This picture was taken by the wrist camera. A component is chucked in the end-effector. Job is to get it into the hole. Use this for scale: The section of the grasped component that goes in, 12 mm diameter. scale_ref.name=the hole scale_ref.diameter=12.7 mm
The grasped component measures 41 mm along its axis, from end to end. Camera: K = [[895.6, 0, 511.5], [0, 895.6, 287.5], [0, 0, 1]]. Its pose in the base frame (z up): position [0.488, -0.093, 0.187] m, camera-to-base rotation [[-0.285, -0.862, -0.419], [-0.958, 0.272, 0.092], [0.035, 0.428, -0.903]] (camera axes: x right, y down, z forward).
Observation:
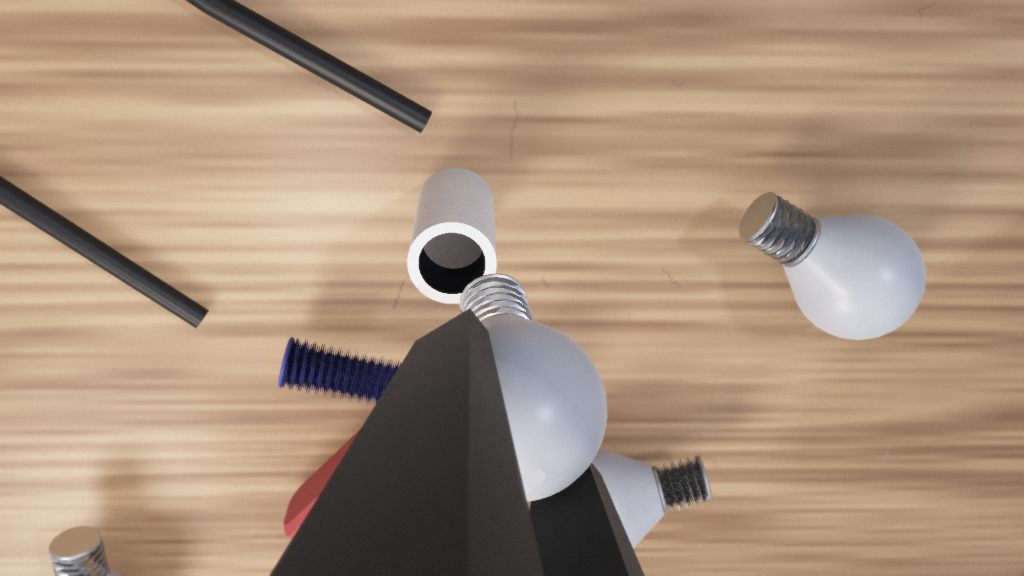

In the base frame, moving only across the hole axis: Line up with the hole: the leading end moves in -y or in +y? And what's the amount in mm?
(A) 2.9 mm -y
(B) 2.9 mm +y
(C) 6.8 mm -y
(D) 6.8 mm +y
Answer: D
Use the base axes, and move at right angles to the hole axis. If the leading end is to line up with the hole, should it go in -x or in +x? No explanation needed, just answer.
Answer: +x
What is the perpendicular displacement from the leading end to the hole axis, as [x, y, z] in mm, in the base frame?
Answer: [3.3, 6.8, 0.0]
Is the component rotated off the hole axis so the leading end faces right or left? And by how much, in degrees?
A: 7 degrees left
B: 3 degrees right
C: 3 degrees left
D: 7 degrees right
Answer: A
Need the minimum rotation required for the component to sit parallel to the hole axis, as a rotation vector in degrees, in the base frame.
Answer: [-3, 13, 0]
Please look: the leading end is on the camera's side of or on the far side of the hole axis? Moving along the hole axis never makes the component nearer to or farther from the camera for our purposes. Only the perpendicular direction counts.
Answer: far side
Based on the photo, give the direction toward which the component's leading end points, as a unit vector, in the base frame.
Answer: [0.23, 0.05, -0.97]
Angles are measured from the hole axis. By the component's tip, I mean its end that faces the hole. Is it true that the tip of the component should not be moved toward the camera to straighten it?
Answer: Yes
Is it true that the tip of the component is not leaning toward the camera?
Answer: No
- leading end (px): (492, 299)
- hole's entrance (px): (452, 263)
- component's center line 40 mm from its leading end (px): (530, 471)
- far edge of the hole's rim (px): (451, 294)
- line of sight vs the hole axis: 24 degrees
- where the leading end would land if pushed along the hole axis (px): (491, 269)
